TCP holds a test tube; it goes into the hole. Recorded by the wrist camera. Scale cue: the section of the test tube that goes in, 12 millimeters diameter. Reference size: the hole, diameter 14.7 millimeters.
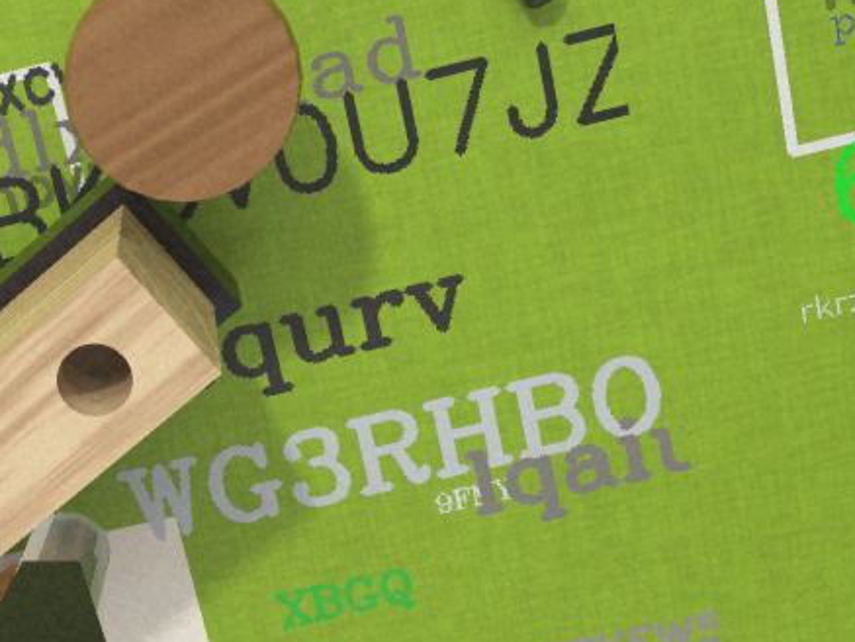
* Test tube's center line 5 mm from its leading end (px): [66, 560]
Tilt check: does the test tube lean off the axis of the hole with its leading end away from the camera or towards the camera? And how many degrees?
Away, 4 degrees
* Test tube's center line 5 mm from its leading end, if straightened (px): [67, 562]
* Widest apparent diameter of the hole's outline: 76 px
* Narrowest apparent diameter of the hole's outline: 72 px
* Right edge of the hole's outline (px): [132, 385]
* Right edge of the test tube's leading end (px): [106, 555]
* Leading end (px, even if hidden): [69, 548]
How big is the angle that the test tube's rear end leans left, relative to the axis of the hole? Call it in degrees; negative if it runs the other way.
+3
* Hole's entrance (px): [94, 380]
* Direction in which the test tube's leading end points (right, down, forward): [0.09, -0.19, 0.98]
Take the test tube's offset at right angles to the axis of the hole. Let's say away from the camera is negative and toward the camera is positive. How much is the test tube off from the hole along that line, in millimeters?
-2.2 mm
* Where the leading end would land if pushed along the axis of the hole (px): [93, 390]
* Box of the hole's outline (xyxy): [56, 343, 132, 416]
